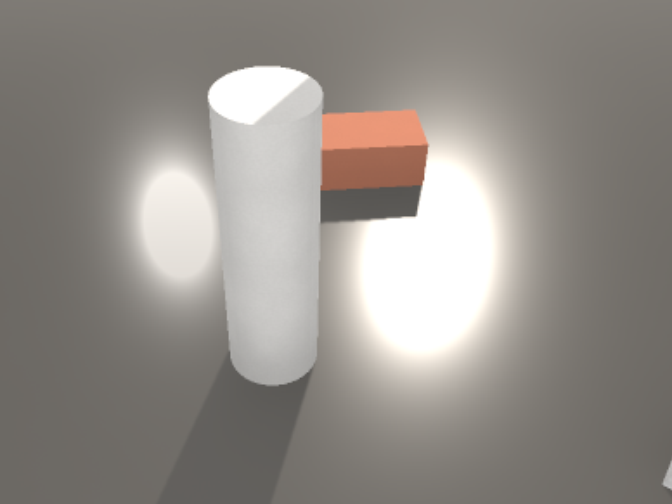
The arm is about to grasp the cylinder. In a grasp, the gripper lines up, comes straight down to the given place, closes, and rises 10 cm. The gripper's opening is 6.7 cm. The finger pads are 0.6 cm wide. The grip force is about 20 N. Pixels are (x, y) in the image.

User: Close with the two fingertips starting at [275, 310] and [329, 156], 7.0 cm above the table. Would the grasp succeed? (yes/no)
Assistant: yes
